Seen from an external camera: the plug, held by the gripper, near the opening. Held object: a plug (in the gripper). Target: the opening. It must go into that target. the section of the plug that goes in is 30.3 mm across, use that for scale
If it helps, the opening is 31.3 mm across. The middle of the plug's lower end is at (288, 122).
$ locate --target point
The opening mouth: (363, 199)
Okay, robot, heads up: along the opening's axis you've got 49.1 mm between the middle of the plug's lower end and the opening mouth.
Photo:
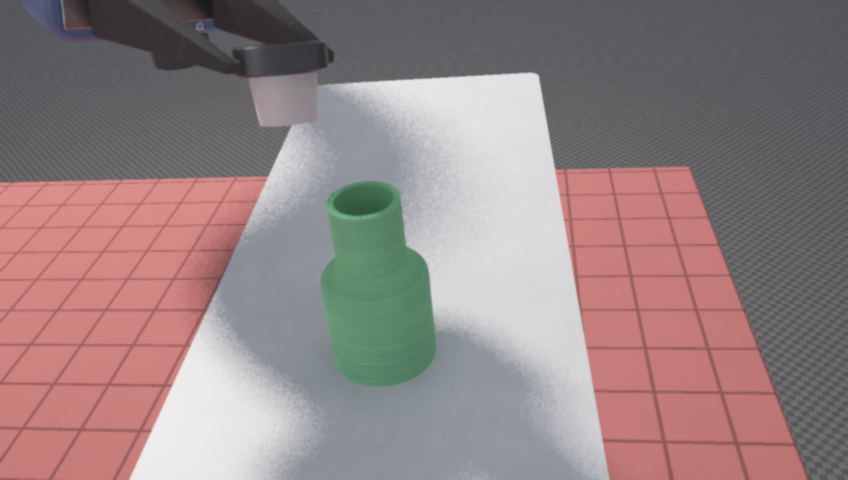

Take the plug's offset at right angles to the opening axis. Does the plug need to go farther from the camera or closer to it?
Farther from the camera, by 3.3 mm.

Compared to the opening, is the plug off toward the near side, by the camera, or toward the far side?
Toward the near side, 3.3 mm.

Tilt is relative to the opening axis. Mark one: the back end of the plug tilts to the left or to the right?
right

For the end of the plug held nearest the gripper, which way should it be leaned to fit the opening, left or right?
left

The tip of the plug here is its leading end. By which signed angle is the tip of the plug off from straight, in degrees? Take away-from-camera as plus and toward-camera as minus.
-17°

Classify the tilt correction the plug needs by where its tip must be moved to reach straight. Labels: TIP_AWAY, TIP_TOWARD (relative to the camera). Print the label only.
TIP_AWAY

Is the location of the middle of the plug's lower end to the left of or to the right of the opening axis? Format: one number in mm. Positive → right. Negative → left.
-29.0

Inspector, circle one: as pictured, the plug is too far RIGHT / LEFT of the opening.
Left
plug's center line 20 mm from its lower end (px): (283, 78)
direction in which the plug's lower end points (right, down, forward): [0.08, 0.96, 0.28]
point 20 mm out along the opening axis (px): (358, 164)
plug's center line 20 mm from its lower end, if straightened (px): (280, 81)
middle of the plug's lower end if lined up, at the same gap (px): (349, 110)
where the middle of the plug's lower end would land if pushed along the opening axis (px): (306, 212)
